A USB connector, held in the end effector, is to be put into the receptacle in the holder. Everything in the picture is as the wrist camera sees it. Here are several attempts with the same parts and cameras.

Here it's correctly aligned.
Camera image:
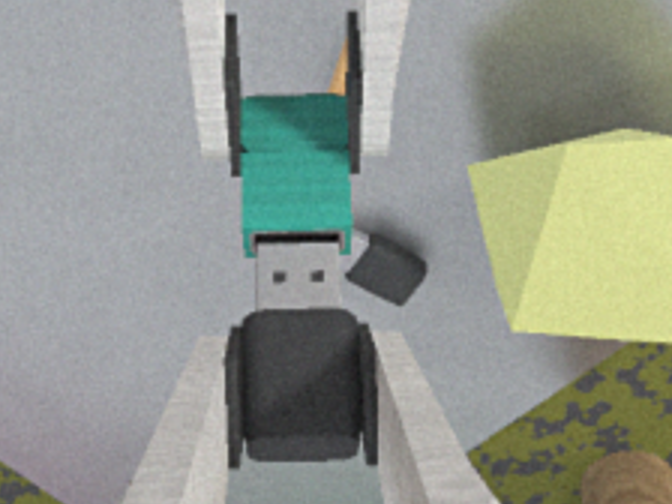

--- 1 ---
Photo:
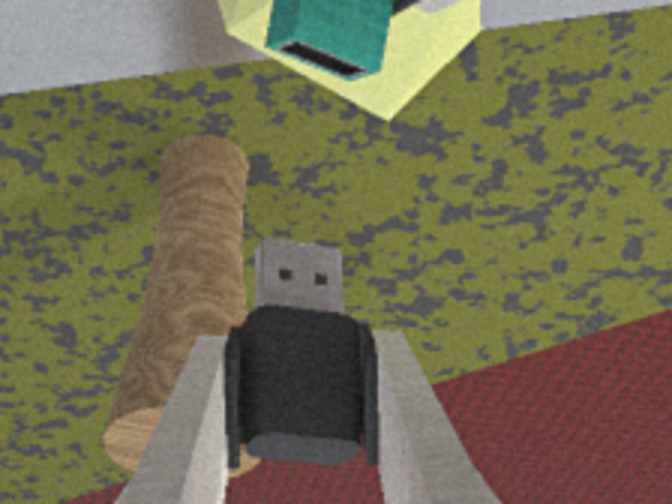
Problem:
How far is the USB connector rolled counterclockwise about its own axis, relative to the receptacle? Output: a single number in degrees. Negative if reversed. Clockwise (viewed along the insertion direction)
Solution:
17

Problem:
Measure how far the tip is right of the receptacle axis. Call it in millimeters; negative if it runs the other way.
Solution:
1.5

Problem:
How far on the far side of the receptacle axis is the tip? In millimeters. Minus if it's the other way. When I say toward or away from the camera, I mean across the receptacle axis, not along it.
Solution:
-0.5
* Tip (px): (297, 250)
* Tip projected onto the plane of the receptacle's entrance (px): (333, 60)
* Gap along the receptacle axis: 29.4 mm

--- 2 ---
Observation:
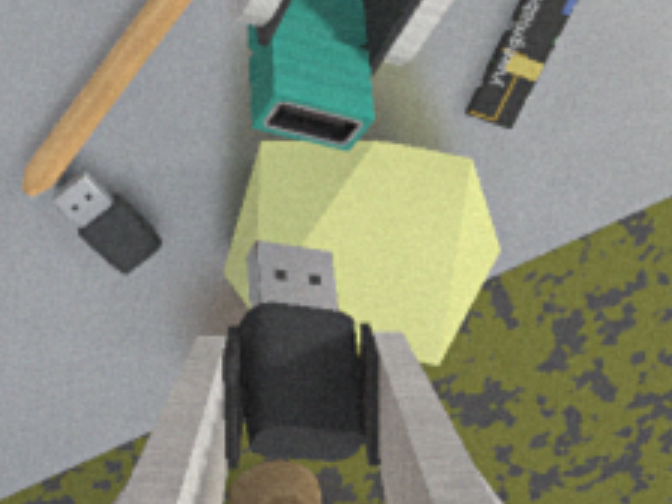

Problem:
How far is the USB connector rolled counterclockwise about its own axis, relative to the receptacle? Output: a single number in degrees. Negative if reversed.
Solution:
4

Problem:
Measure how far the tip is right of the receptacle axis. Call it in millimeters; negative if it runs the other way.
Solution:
-4.7

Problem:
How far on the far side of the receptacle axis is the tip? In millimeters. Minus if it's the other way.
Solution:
10.9
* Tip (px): (289, 253)
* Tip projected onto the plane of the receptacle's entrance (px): (284, 170)
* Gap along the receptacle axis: 15.0 mm

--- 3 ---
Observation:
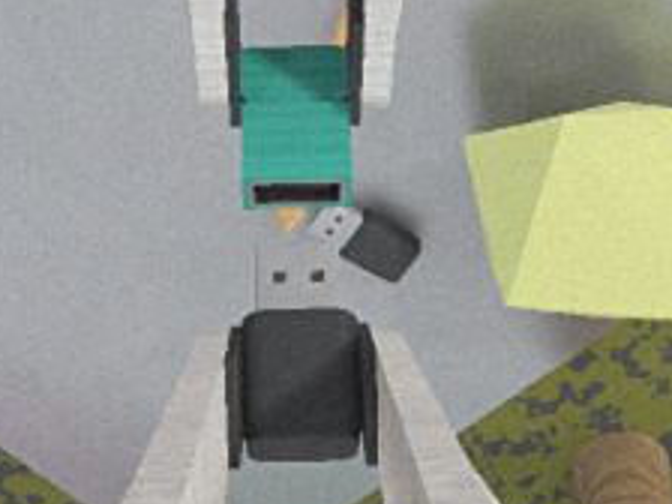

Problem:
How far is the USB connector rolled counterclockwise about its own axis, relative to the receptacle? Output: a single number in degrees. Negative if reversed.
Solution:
1

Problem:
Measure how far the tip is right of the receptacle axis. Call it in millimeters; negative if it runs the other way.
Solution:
-0.1

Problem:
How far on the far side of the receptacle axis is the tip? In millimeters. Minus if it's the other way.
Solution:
5.1
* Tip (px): (297, 250)
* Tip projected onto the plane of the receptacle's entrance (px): (296, 211)
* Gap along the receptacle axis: 6.6 mm

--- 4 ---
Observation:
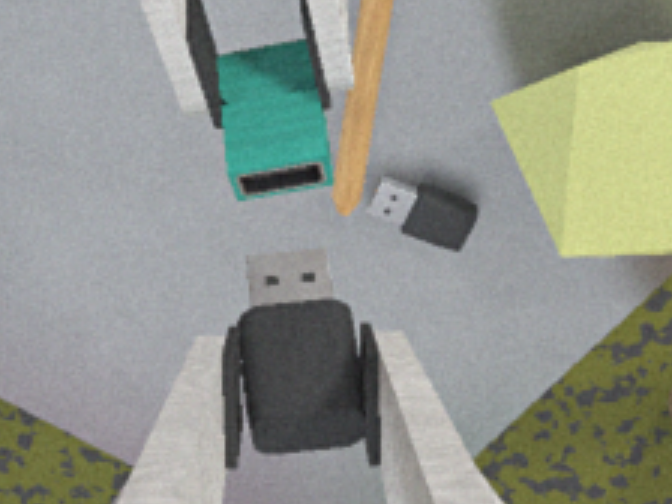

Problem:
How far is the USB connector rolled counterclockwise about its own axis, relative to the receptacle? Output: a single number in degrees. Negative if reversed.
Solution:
-9

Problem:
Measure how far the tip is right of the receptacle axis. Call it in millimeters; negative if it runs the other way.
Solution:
-0.5

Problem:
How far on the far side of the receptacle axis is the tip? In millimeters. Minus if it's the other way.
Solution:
-4.1
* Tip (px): (286, 260)
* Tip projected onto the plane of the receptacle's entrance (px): (276, 164)
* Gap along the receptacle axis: 17.2 mm

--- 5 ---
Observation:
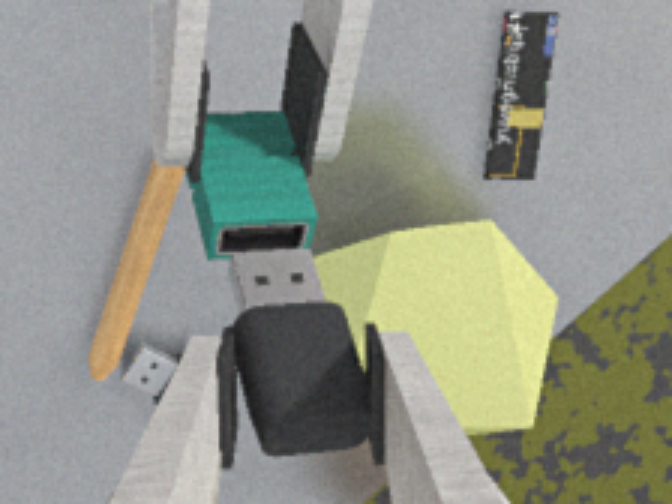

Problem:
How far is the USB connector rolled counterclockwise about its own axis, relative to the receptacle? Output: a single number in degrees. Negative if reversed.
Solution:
0

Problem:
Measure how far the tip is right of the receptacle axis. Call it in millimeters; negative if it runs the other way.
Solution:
0.1

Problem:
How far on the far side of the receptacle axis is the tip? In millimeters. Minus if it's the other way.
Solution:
0.0
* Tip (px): (268, 260)
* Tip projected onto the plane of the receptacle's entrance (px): (262, 239)
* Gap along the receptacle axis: 4.2 mm

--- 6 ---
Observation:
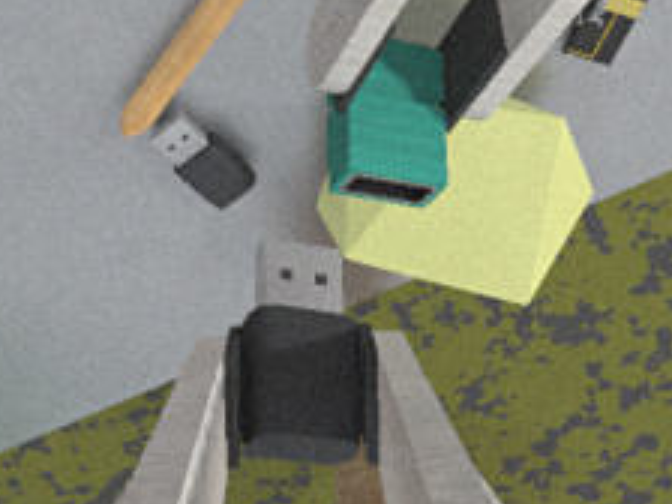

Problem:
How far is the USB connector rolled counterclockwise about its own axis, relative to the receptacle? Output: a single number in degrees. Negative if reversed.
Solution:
1

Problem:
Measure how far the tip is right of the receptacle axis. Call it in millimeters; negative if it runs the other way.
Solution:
-13.5

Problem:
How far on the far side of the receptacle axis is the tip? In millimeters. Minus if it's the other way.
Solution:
-0.9
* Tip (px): (297, 250)
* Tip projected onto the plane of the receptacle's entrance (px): (297, 188)
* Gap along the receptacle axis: 10.0 mm
